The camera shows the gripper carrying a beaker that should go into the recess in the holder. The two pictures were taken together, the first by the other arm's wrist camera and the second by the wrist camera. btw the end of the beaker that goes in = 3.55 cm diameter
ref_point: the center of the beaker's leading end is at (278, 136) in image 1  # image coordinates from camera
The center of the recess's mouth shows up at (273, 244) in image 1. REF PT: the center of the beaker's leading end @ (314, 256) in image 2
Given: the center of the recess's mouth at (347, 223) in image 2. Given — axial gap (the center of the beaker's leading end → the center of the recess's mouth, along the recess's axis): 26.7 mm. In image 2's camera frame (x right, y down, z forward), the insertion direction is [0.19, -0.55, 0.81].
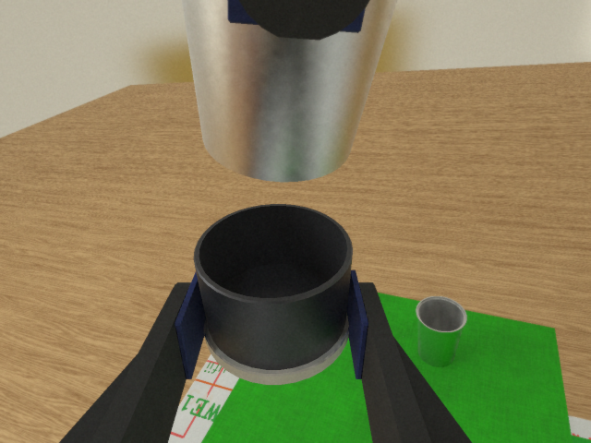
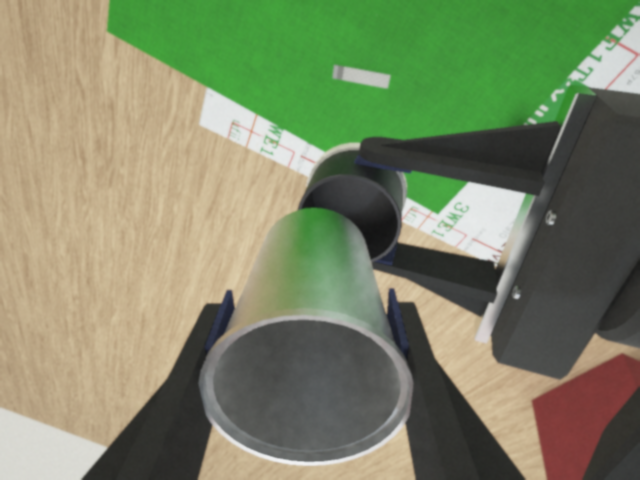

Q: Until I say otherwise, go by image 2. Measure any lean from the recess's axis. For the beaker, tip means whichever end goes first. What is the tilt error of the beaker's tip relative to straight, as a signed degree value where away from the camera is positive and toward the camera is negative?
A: +8°
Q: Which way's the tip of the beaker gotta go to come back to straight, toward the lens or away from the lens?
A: Toward
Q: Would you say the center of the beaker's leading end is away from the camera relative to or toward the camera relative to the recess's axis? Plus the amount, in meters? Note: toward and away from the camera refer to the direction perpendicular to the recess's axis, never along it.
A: Toward, 0.0006 m
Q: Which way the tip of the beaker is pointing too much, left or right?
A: It points too much to the left.
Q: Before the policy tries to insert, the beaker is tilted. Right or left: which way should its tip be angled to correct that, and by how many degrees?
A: Right, 8 degrees
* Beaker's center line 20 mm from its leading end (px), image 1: (284, 50)
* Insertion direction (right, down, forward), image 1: [0.01, 0.83, 0.56]
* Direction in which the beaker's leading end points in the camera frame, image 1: [-0.10, 0.72, 0.69]
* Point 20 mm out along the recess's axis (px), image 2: (340, 252)
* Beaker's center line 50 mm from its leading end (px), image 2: (307, 368)
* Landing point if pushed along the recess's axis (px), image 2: (328, 216)
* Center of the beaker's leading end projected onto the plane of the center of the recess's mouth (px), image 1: (281, 226)
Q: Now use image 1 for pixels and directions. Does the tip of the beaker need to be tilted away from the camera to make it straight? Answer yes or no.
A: no
